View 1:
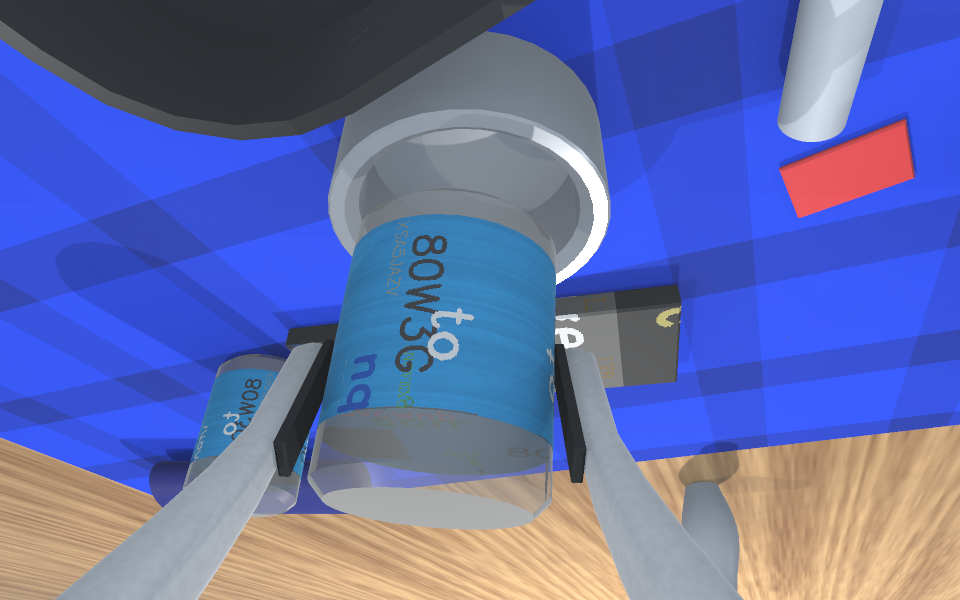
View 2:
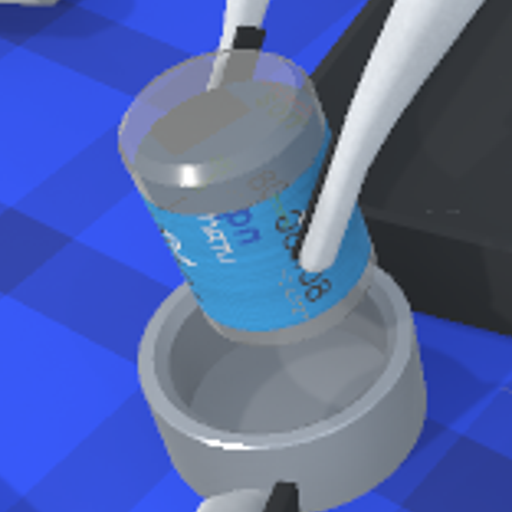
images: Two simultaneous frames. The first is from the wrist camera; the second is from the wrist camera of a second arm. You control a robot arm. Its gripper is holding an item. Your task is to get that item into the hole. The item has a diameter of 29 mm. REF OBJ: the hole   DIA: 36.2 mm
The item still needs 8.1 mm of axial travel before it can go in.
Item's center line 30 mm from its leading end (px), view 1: [436, 441]
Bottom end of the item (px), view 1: [457, 242]

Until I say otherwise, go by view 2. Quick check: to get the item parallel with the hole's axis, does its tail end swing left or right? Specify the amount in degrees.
Right, 6.7 deg

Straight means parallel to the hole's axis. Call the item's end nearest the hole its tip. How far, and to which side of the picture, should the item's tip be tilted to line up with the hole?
6.7° to the left

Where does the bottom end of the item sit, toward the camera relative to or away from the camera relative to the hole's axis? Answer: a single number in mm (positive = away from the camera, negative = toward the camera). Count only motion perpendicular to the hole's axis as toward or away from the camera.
2.9

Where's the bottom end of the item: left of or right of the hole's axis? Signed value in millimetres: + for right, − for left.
4.8

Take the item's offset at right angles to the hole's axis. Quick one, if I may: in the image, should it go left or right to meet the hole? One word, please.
left
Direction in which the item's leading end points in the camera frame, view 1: [0.07, -0.87, 0.48]
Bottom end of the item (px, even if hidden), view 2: [292, 286]
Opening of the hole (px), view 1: [469, 225]
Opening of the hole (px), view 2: [276, 339]
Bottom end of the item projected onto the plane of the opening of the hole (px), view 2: [301, 320]
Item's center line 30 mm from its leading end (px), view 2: [230, 149]
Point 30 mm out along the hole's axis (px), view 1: [462, 392]
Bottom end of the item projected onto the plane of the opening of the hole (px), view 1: [459, 202]
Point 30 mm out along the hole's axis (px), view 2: [237, 205]
